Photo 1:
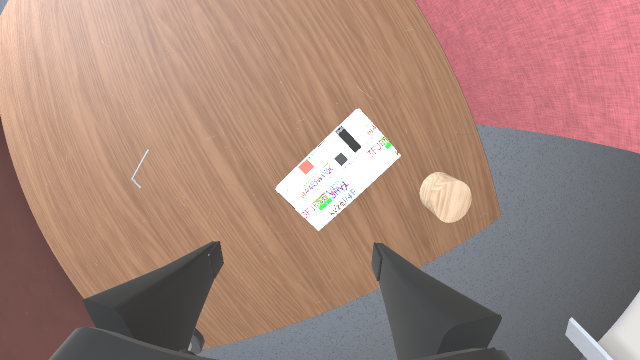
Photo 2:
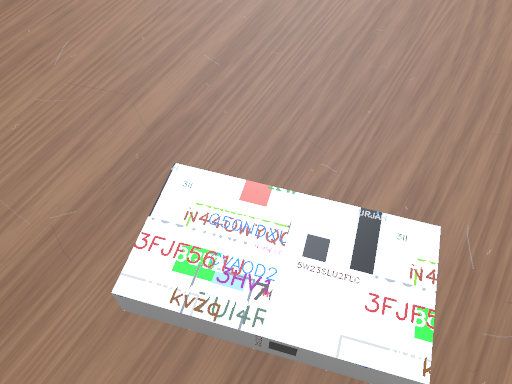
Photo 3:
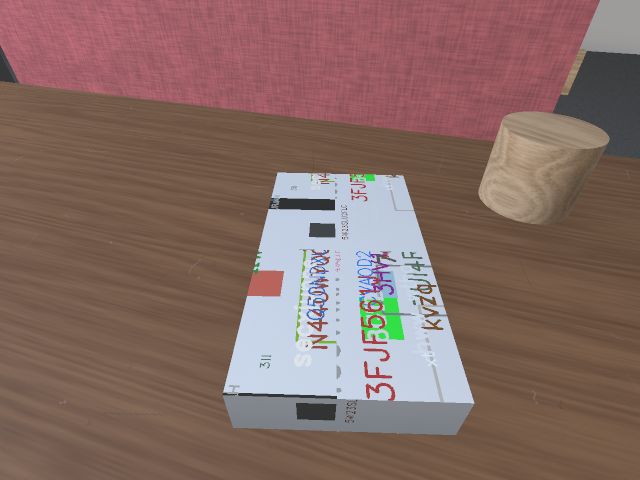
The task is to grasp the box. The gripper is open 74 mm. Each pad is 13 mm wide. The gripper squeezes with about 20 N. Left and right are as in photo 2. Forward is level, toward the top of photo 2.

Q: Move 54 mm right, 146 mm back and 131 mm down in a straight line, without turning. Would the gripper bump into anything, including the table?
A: No.
